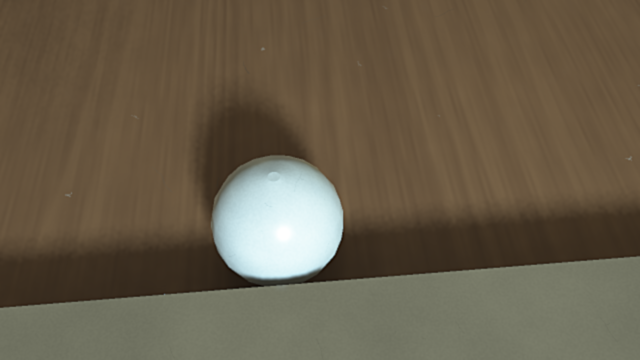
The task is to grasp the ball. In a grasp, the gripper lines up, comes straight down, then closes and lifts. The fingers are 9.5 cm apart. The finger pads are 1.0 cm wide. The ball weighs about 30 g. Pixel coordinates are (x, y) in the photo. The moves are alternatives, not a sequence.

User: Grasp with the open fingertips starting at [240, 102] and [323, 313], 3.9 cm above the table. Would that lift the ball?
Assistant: No

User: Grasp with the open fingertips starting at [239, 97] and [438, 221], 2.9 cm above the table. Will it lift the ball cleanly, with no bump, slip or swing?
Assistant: No.
